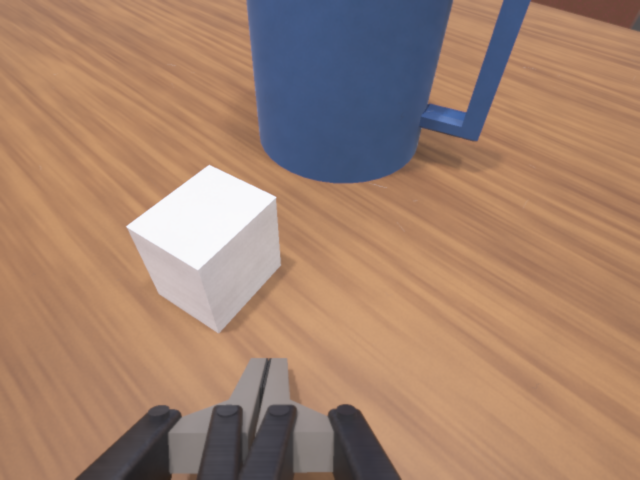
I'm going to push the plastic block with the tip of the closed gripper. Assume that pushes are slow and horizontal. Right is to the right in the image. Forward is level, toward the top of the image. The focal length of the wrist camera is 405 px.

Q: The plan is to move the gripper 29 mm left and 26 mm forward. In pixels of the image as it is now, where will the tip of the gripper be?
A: (193, 300)

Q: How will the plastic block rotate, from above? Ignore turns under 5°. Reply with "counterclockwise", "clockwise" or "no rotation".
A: clockwise

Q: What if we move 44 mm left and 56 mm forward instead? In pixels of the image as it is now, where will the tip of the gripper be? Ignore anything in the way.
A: (169, 236)

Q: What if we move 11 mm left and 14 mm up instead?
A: (226, 350)

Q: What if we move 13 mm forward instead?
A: (272, 334)
